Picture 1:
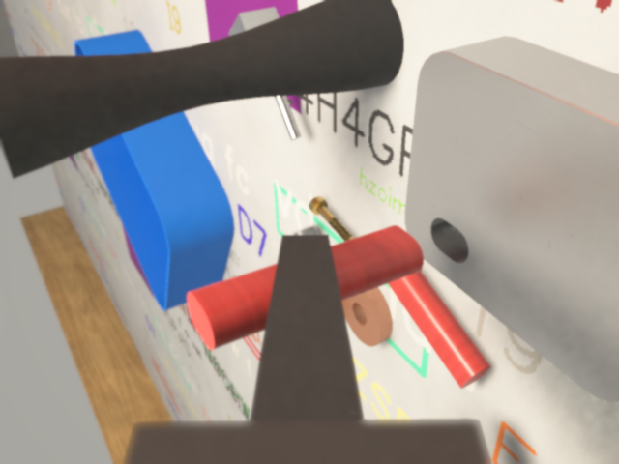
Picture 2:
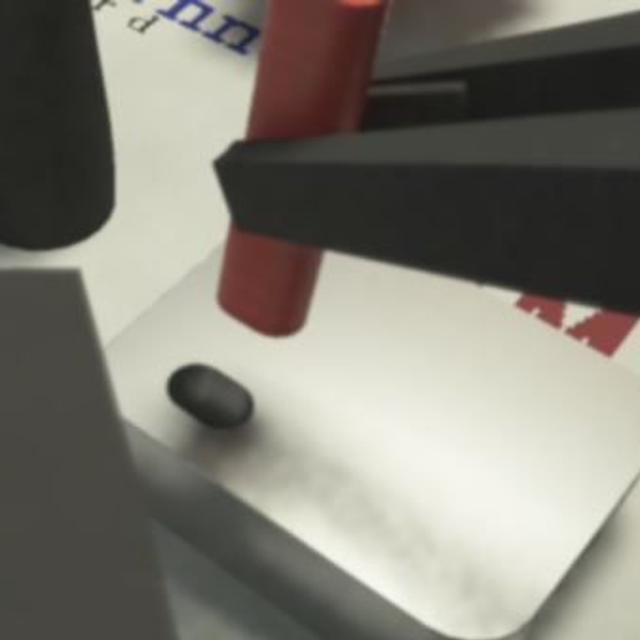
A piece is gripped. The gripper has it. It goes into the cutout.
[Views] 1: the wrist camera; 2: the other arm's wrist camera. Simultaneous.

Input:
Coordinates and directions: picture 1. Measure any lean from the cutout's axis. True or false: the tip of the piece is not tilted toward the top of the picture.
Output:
True

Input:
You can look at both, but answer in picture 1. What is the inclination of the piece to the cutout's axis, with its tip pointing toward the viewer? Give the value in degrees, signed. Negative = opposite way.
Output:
-2

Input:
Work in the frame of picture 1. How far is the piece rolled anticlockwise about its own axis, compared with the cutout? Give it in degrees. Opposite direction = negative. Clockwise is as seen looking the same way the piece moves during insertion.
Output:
0

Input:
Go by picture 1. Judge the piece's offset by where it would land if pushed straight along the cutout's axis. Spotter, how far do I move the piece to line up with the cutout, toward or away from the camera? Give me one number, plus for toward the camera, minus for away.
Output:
-6.2 mm

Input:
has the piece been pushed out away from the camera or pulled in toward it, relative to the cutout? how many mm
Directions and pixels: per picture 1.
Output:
pulled in toward the camera, 6.2 mm
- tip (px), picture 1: (404, 248)
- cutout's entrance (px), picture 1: (449, 240)
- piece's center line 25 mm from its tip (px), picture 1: (317, 279)
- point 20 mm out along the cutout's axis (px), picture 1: (388, 265)
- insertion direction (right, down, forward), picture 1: [0.86, -0.31, 0.41]
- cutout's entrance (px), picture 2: (209, 395)
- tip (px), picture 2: (261, 306)
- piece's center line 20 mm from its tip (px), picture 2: (284, 201)
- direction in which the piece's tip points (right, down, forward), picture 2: [-0.02, 0.62, 0.78]
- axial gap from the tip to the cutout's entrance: 17.6 mm
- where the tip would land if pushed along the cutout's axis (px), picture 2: (246, 382)
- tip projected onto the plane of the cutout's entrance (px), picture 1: (459, 227)
